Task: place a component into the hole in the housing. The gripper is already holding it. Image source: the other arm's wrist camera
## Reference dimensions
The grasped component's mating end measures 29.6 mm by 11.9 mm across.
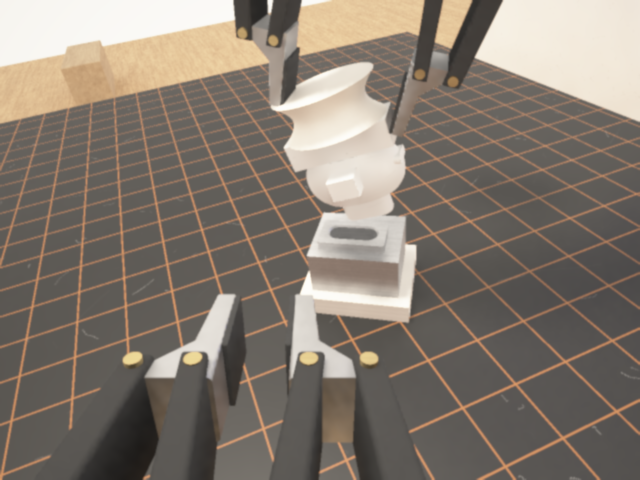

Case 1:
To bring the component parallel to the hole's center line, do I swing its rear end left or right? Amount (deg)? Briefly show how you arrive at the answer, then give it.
Tip at (370, 212)
50 mm back along its center line: (341, 138)
If it were straight, that would be at (367, 135)
The difference has a component of 25.9 px left
At about 1.86 px/mm, that's 25.9 / 1.86 = 13.9 mm
Its rear end leans asin(13.9 / 50) = 16° that way, so its tip points right
Answer: 16 degrees right
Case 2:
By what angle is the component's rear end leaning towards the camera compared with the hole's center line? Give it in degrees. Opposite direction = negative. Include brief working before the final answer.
If it were straight, the component would be seen about 55° from end-on
It's seen about 60° from end-on
Its rear end leans 60 - 55 = 5° farther from the camera, so its tip points closer to the camera
Answer: -5
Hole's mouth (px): (353, 232)
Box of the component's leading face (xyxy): [348, 204, 393, 220]
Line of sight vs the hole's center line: 53 degrees
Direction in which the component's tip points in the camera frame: [0.38, 0.78, 0.50]
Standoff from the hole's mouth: 15.9 mm
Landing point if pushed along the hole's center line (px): (371, 233)
